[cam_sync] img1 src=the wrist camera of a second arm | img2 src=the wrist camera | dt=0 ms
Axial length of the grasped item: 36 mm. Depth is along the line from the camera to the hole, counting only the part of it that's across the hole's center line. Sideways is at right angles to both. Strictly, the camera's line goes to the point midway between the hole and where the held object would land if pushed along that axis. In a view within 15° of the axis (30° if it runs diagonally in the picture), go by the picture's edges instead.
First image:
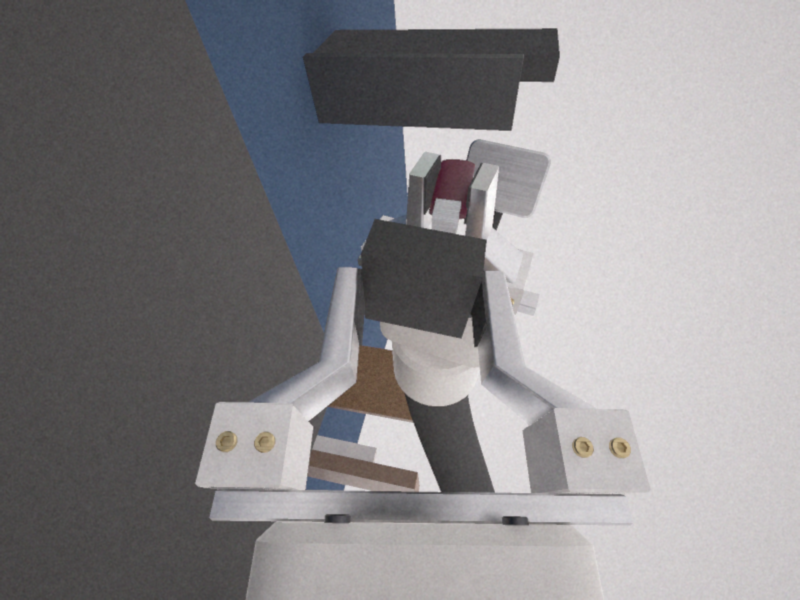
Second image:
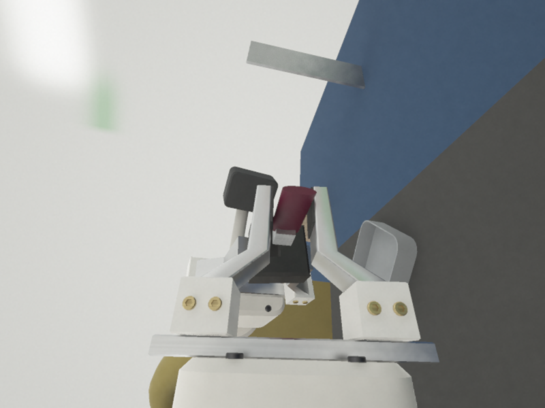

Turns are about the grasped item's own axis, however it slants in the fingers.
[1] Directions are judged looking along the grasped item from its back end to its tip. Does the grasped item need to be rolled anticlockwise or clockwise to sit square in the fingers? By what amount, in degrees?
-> clockwise, 1.2°
